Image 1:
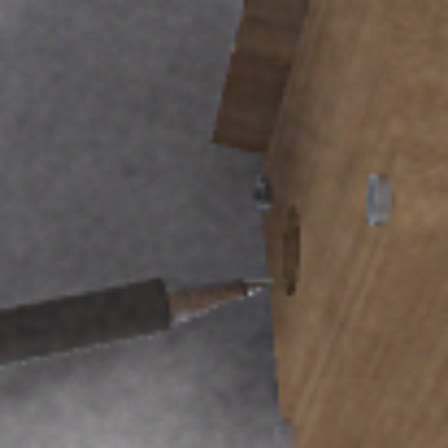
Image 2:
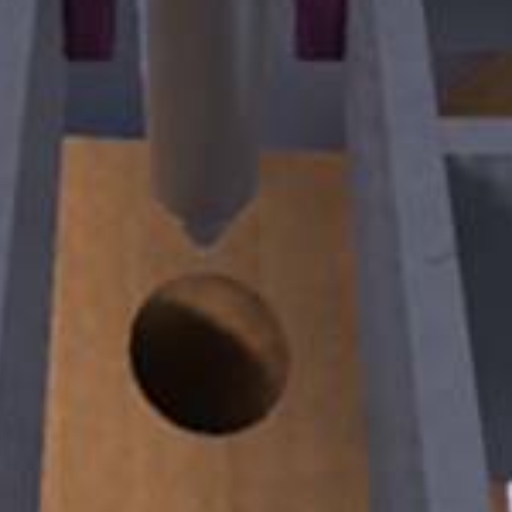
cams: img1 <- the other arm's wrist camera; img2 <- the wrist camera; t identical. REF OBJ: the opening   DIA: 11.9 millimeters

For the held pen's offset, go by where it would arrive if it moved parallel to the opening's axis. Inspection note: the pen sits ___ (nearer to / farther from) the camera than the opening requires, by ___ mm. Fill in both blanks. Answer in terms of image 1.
Farther from, 6 mm
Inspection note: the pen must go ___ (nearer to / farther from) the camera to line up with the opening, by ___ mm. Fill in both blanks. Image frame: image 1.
Nearer to, 6 mm
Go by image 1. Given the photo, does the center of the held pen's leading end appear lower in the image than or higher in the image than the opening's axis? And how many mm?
4 mm lower
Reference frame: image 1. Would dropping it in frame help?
No
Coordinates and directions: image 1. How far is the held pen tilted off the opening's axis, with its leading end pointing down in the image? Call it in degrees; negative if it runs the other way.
-10.7
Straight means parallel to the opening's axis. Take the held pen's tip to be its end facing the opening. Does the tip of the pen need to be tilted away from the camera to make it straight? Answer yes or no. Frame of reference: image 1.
no
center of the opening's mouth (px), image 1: (291, 251)
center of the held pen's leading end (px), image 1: (272, 282)
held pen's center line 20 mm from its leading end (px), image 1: (131, 311)
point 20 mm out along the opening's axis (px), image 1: (139, 252)
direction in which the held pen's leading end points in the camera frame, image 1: [0.98, -0.21, 0.07]
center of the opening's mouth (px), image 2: (209, 352)
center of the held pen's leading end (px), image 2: (204, 250)
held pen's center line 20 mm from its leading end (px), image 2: (204, 144)
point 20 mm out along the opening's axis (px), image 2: (279, 252)
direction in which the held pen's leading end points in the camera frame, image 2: [0.00, 0.56, 0.83]
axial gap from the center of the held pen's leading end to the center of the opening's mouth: 1 mm
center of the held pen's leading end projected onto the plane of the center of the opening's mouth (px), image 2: (200, 257)
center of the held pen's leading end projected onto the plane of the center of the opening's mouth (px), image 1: (282, 281)
